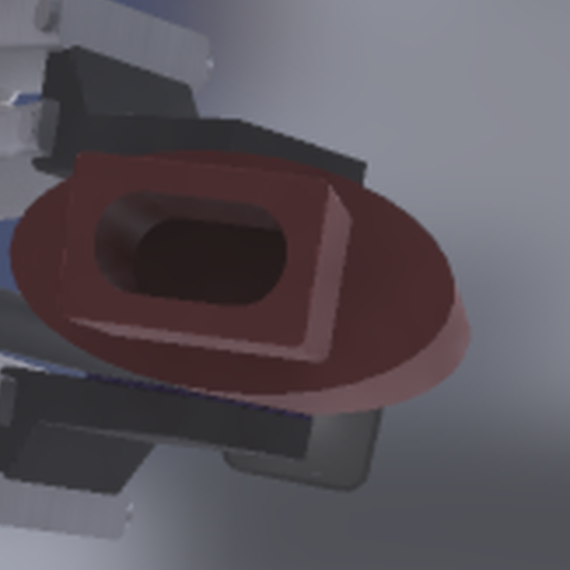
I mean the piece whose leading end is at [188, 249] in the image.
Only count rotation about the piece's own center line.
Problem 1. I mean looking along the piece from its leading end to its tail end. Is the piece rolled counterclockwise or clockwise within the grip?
Counterclockwise
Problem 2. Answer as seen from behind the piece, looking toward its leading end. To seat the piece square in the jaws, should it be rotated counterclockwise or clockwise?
Counterclockwise
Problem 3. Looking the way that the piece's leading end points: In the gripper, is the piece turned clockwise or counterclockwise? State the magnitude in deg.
2.5° clockwise
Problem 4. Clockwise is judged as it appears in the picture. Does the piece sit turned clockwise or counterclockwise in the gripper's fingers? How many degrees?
2.5° counterclockwise
